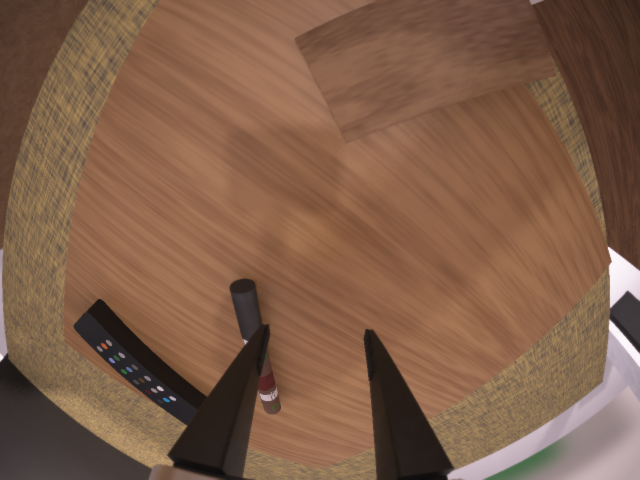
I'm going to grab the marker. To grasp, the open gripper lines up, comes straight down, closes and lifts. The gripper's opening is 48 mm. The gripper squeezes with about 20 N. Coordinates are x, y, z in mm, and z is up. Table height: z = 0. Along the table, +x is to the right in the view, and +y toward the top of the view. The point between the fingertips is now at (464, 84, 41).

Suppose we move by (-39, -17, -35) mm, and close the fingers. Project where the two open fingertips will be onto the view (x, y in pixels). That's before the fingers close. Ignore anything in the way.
(223, 308) and (295, 314)

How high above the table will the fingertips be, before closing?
6 mm

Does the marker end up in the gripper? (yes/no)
yes
